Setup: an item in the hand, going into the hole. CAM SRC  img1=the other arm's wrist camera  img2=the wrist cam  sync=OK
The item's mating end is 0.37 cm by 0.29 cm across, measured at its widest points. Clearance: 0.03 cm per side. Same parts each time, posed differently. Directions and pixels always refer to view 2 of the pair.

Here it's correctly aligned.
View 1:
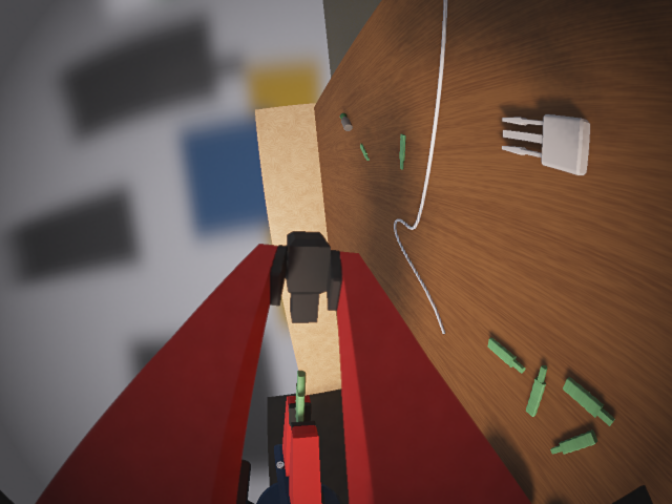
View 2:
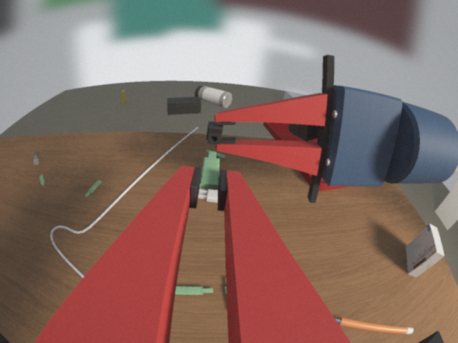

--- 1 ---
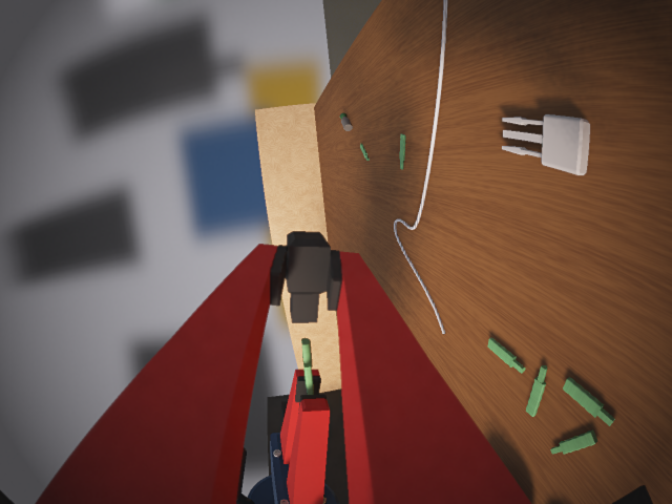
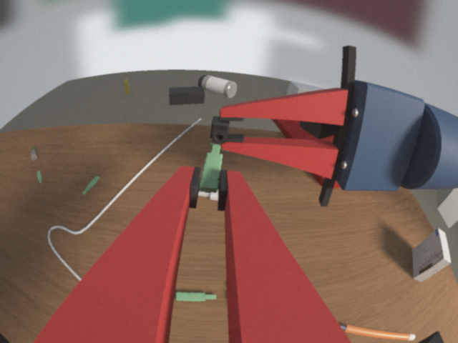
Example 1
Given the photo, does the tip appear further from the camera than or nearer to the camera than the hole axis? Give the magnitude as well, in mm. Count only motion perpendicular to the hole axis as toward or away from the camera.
further, 1.0 mm
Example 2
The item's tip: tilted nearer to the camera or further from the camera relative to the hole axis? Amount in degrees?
nearer, 7°
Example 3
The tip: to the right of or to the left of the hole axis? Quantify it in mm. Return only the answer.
left, 0.9 mm
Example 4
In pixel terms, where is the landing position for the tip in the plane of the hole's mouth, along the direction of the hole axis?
[217, 138]

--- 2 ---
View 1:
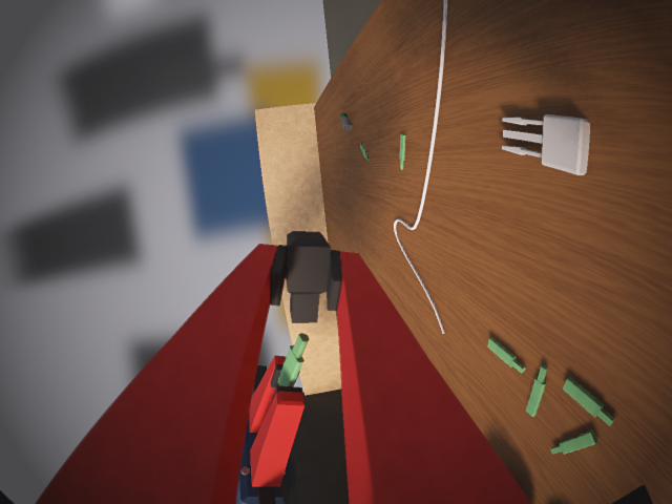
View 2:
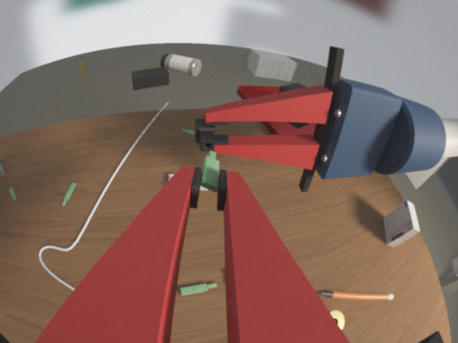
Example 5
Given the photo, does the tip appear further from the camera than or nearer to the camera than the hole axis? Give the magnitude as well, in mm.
further, 0.6 mm
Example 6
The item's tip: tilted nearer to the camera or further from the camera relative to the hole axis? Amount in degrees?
further, 15°
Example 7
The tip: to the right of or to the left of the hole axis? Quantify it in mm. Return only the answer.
right, 1.2 mm
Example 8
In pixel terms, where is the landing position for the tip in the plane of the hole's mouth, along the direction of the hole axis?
[210, 145]

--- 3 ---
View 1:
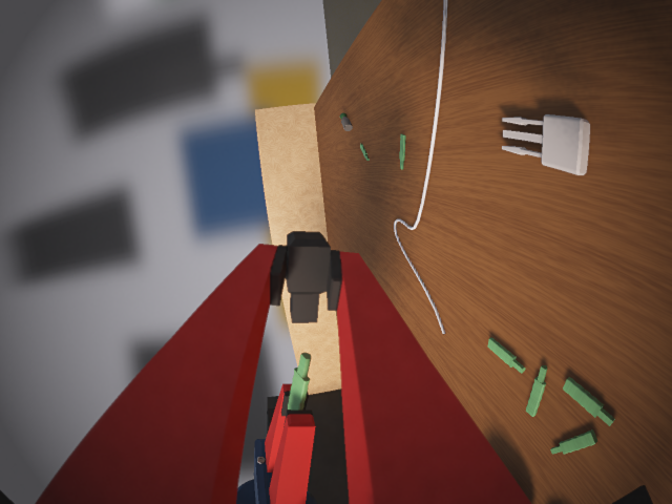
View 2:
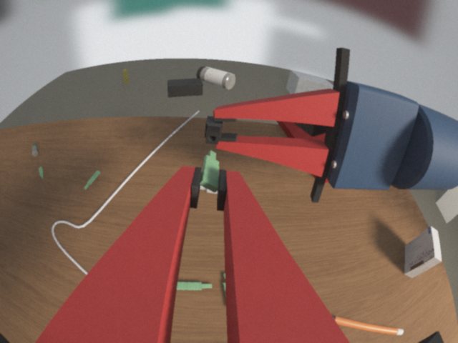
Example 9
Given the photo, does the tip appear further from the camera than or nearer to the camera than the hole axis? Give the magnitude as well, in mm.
further, 1.3 mm
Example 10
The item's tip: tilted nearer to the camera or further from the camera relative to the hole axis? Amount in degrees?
further, 7°
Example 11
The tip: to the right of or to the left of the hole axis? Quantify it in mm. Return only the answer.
right, 1.0 mm
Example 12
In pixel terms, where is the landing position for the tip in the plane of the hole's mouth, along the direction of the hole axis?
[213, 140]
